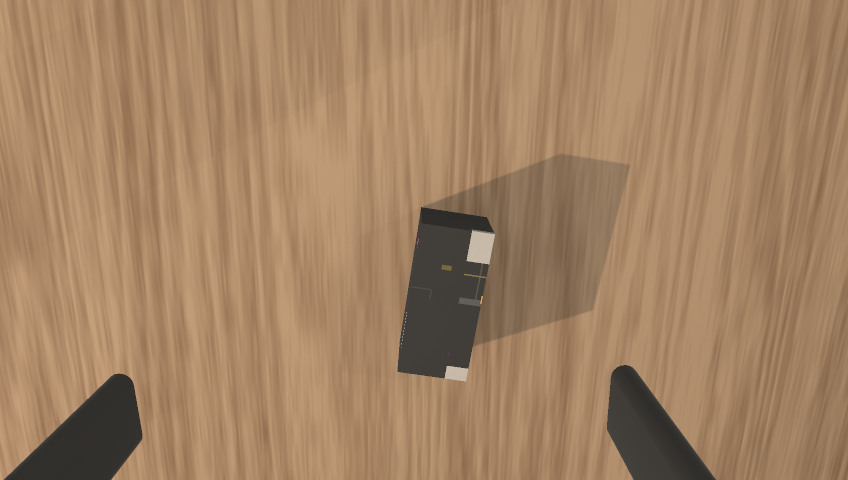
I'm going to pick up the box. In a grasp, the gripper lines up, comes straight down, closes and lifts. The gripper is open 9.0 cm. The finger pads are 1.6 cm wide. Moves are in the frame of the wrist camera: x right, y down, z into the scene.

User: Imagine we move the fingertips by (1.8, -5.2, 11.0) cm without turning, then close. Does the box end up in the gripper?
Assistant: No.

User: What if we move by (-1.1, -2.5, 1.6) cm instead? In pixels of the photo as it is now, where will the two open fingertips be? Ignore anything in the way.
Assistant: (125, 275) and (532, 268)

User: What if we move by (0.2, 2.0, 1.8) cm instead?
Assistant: (189, 472) and (591, 466)

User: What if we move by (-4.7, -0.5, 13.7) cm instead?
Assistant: (188, 302) and (397, 298)
